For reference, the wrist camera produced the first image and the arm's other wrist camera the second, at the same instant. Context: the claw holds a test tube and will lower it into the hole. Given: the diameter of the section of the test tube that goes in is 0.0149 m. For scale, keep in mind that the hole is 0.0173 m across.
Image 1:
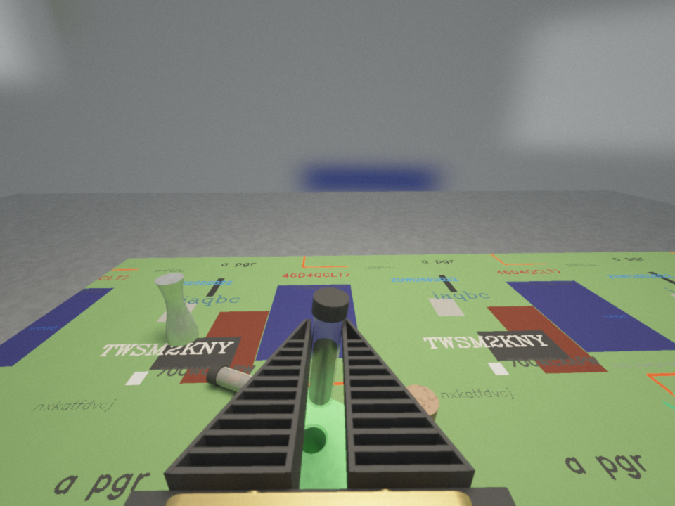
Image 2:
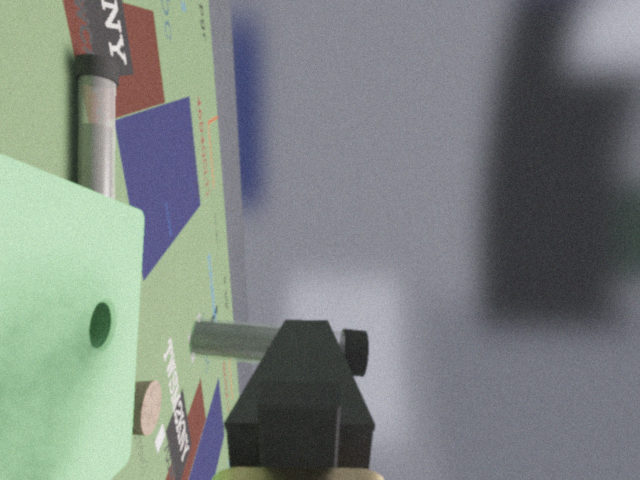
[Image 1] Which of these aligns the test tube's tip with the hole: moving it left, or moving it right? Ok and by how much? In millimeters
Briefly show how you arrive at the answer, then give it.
Leading end at (319, 398), hole at (312, 438)
Gap along the axis ≈ 33.5 mm
Pushed straight in, it lands at (320, 438)
Its miss has a component of 8.3 px right
Scale that way ≈ 1.64 px/mm
Offset = 8.3 / 1.64 = 5.1 mm
=> left, 5.1 mm
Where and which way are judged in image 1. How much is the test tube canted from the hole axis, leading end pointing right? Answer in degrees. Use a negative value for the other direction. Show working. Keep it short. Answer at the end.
Leading end at (319, 398)
50 mm back along its center line: (327, 325)
If it were straight, that would be at (317, 325)
The difference has a component of 10.5 px right
At about 1.97 px/mm, that's 10.5 / 1.97 = 5.3 mm
Its rear end leans asin(5.3 / 50) = 6° that way, so its leading end points left
=> -6
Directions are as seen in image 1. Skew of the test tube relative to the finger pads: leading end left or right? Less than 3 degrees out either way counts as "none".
left
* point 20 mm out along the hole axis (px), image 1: (311, 415)
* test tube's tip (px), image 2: (193, 336)
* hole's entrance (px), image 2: (103, 324)
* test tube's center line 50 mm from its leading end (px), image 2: (321, 349)
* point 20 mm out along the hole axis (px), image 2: (156, 325)
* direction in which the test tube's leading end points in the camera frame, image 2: [-0.99, -0.12, -0.07]
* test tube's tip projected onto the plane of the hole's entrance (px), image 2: (106, 335)
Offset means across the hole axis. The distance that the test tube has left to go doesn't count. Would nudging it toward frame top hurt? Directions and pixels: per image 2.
No
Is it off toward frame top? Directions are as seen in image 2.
No
